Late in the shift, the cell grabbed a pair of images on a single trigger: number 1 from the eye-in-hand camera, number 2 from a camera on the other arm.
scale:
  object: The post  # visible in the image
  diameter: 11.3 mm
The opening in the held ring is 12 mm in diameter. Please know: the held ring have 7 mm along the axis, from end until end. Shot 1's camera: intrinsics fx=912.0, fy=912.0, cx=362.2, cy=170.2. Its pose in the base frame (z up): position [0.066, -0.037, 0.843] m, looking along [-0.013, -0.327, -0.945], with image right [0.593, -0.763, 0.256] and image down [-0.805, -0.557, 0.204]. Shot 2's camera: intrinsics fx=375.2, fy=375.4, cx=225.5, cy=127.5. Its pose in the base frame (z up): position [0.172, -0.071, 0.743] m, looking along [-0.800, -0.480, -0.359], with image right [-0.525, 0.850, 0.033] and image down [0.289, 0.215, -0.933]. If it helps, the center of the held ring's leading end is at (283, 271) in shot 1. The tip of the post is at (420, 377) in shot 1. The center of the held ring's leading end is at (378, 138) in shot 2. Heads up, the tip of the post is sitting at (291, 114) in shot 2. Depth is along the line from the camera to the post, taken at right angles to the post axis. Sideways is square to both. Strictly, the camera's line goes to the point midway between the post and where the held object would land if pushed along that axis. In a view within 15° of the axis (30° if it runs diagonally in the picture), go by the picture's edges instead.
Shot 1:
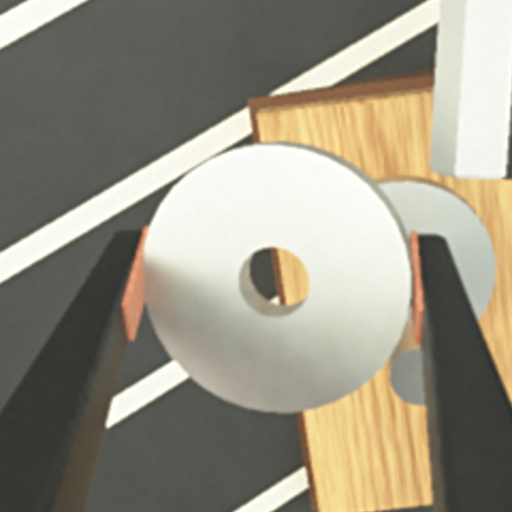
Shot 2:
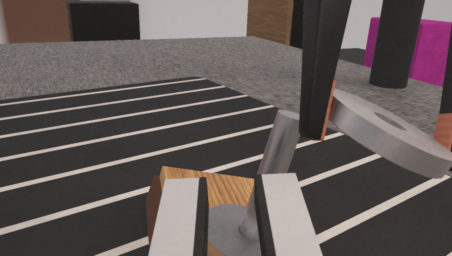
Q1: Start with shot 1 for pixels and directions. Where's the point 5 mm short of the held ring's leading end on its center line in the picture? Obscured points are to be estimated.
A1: (276, 279)
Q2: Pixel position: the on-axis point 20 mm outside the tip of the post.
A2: (430, 434)
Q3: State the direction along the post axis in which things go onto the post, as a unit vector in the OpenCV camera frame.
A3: [-0.02, -0.24, 0.97]
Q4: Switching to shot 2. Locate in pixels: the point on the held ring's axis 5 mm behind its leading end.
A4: (387, 126)
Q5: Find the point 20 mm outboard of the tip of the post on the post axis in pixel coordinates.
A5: (308, 65)
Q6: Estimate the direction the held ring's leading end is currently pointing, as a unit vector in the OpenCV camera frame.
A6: [-0.42, 0.84, 0.34]
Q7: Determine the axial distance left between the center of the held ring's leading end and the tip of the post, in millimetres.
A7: 4.1 mm
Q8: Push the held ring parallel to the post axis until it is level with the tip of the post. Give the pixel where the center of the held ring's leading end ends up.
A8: (374, 149)
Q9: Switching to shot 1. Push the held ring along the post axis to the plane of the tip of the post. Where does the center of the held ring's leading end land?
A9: (284, 263)
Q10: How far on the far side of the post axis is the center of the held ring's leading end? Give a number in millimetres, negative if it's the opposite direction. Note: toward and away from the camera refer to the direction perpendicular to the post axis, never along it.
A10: -22.6
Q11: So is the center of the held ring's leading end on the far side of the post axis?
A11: No
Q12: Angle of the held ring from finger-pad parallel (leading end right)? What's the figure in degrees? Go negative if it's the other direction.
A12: 9
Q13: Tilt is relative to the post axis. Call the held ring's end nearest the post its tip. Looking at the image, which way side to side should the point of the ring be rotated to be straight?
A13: Left
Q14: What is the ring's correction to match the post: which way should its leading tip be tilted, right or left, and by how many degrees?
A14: Left, 9 degrees
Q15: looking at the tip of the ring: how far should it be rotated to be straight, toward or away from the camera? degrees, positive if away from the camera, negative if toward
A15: -5°
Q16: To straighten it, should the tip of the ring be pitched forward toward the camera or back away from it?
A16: The tip should be pitched forward toward the camera.
